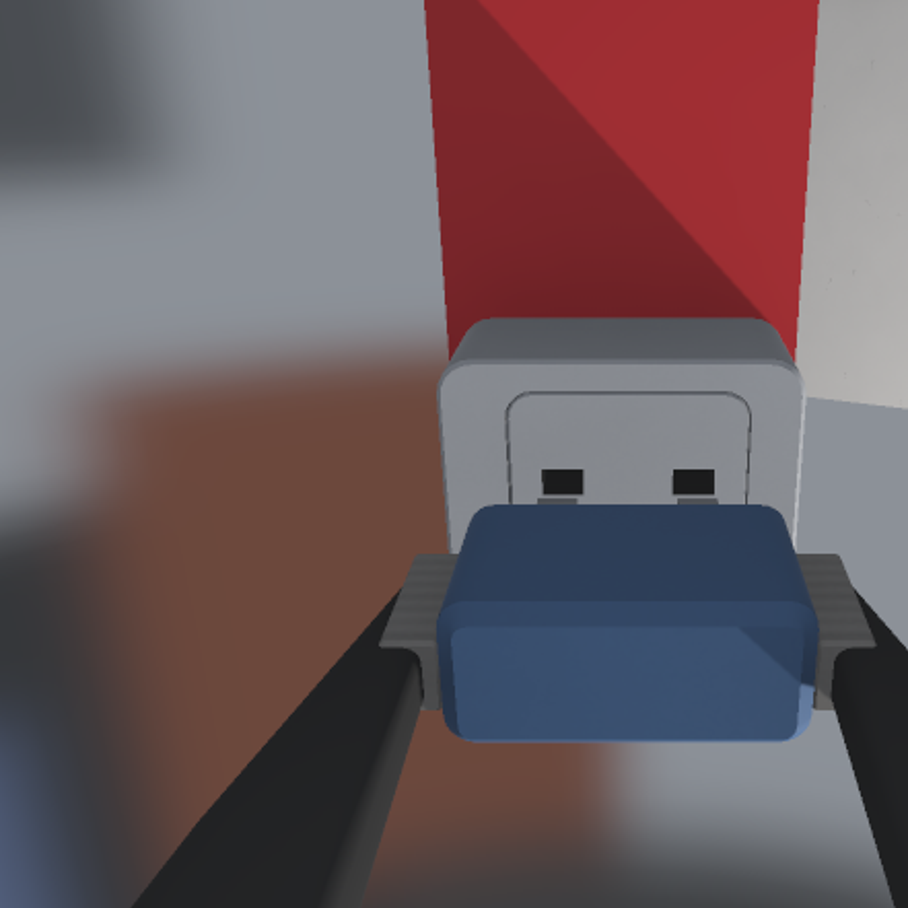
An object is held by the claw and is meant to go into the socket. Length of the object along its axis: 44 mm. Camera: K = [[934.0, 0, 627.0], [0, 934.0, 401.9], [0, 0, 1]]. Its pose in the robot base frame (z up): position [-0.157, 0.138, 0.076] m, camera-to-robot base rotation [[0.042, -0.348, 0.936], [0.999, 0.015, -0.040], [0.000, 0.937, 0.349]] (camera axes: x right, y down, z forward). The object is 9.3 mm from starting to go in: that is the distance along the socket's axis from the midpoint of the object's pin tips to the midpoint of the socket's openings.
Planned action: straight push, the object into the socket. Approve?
Yes. It's lined up and straight, so guide it straight in.
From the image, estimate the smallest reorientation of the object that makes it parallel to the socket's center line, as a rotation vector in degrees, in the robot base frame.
[0, 0, 0]
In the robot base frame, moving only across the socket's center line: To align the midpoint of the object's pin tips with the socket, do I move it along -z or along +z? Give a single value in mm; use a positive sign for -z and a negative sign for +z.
0
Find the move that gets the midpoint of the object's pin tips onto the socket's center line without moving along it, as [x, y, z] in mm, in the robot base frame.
[0.0, 0.1, -0.1]
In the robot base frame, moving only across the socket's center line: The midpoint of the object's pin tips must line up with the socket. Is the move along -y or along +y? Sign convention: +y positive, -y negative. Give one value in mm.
0
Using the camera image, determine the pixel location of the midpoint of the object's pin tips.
(627, 507)
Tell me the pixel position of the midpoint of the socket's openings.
(628, 482)
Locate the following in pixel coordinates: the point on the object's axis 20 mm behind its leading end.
(627, 573)
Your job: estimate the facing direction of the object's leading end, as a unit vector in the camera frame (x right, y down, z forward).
[0.00, -0.36, 0.93]
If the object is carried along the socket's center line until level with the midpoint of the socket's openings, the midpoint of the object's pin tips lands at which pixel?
(627, 482)
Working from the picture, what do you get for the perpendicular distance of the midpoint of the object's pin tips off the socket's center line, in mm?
0 mm
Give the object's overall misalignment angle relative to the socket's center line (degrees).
0 degrees
